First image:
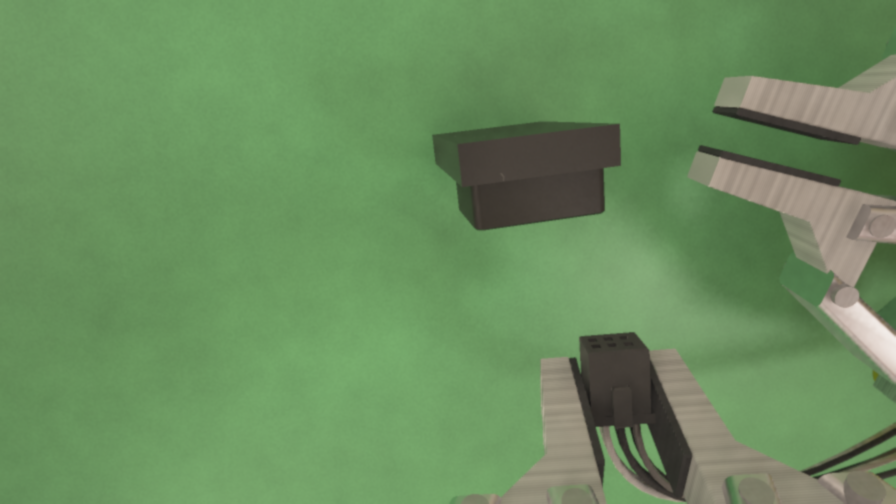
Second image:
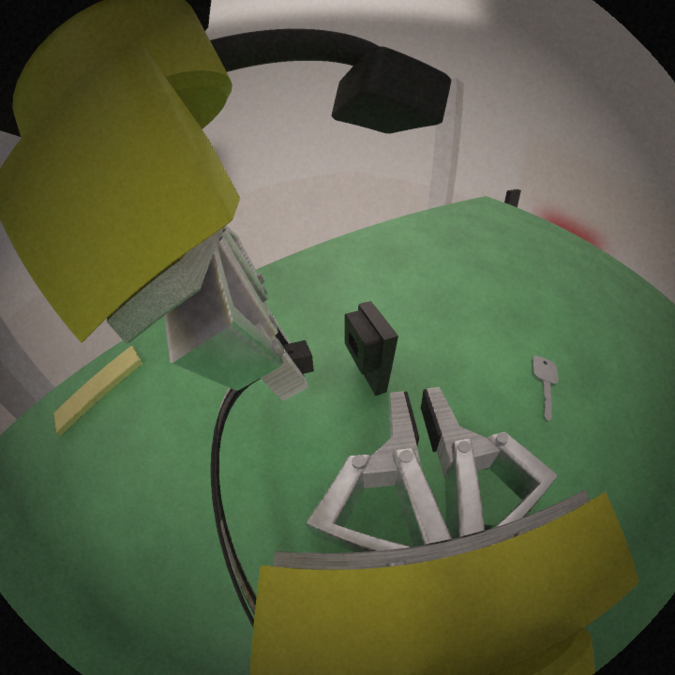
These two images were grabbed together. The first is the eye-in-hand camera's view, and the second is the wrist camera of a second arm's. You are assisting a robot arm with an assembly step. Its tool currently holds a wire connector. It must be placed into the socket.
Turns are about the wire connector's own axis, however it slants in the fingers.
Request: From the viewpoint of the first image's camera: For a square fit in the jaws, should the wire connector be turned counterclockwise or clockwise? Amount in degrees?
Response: 0°

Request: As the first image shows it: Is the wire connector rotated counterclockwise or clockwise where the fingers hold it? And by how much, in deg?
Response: 0°
